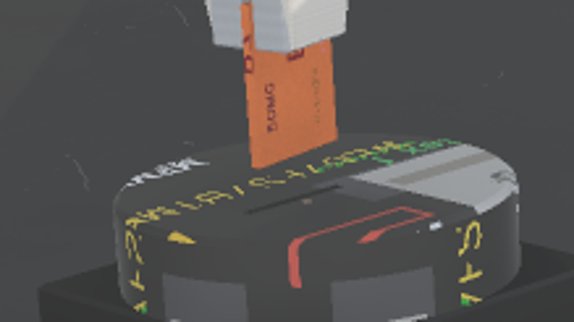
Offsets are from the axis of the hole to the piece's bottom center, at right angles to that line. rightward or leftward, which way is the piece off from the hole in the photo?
rightward
